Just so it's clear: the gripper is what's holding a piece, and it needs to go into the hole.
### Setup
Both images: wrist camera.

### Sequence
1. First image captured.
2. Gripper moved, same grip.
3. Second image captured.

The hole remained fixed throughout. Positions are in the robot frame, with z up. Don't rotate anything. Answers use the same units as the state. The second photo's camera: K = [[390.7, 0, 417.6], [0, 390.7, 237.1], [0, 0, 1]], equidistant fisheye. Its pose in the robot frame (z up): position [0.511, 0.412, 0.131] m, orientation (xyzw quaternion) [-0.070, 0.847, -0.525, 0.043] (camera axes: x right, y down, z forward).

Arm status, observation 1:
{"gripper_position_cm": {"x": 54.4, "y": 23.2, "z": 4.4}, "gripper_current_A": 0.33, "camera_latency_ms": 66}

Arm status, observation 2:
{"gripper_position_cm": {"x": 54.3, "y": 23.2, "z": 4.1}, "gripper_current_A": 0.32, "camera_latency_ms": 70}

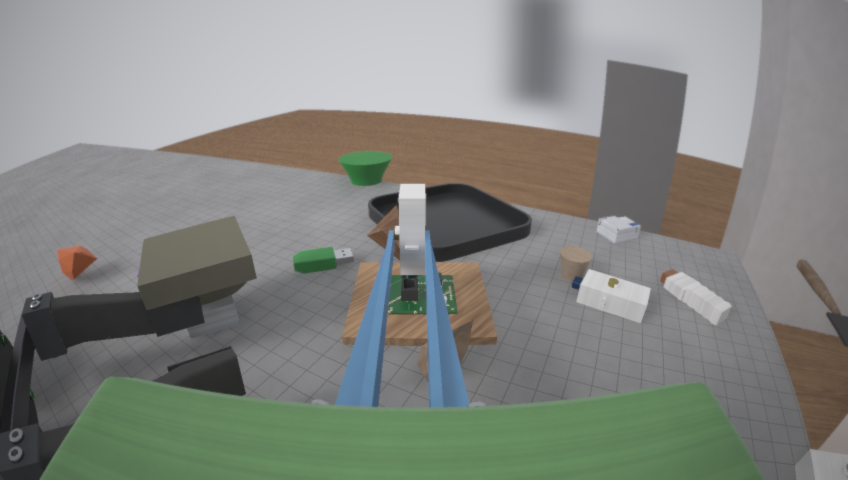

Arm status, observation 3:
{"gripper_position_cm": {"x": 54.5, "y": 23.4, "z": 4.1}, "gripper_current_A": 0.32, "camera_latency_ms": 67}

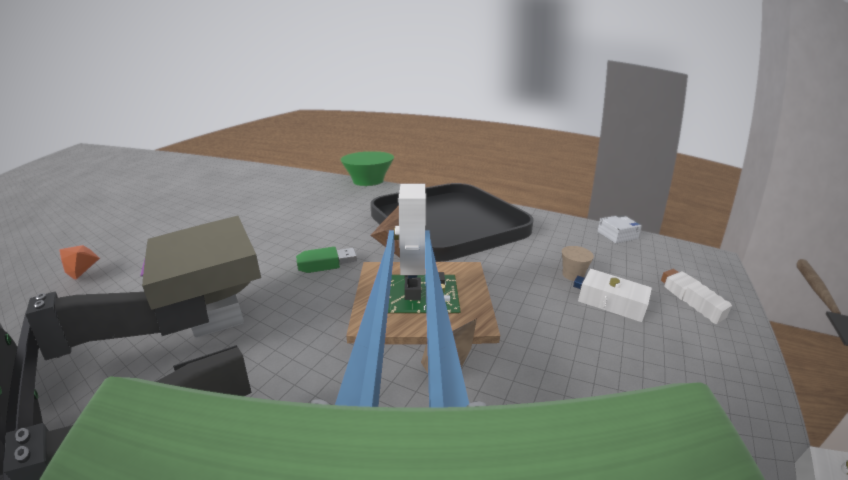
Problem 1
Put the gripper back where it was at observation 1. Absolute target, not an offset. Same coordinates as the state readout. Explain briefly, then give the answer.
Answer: Now at {"x": 54.5, "y": 23.4, "z": 4.1}
Move by {"x": -0.1, "y": -0.2, "z": 0.3}
x: 54.5 - 0.1 = 54.4
y: 23.4 - 0.2 = 23.2
z: 4.1 + 0.3 = 4.4
Answer: {"x": 54.4, "y": 23.2, "z": 4.4}

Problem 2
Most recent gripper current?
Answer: 0.32 A

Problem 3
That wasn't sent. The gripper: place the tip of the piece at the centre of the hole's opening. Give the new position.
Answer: {"x": 54.5, "y": 23.4, "z": 3.6}
